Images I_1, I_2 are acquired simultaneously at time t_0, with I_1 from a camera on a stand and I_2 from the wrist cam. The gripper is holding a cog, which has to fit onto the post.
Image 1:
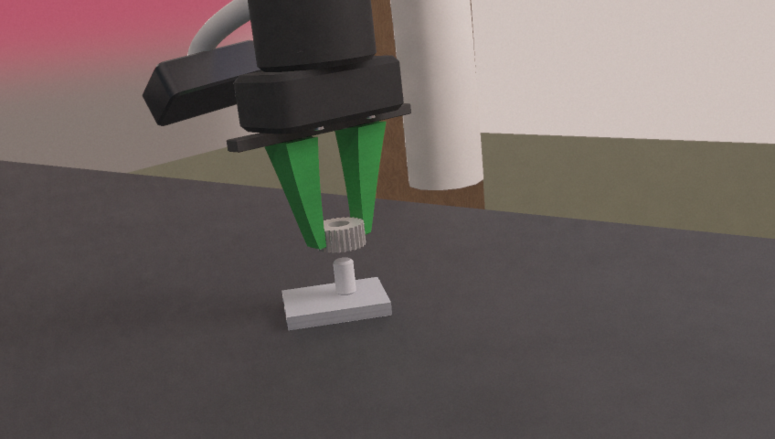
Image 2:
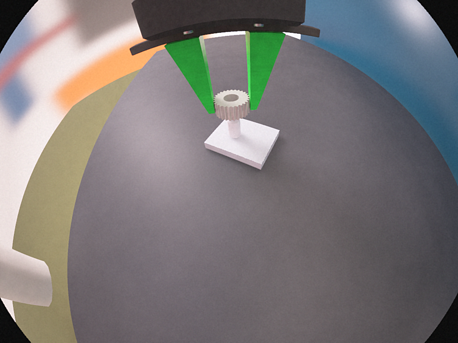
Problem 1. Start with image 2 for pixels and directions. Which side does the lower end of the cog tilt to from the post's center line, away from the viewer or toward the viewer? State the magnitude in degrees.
0°
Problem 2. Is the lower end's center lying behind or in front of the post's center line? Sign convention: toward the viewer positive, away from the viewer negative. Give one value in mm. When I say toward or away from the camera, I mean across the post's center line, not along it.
0.3
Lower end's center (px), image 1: (341, 245)
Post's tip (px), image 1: (342, 259)
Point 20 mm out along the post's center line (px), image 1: (338, 224)
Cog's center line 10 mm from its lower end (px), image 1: (339, 227)
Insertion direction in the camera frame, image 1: [0.09, 0.96, 0.25]
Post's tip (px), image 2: (233, 118)
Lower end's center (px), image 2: (232, 110)
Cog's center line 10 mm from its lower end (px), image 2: (231, 100)
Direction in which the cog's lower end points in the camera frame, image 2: [0.09, 0.53, 0.84]
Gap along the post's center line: 8.1 mm
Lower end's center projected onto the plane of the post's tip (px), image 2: (233, 118)
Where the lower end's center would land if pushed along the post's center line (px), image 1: (342, 259)
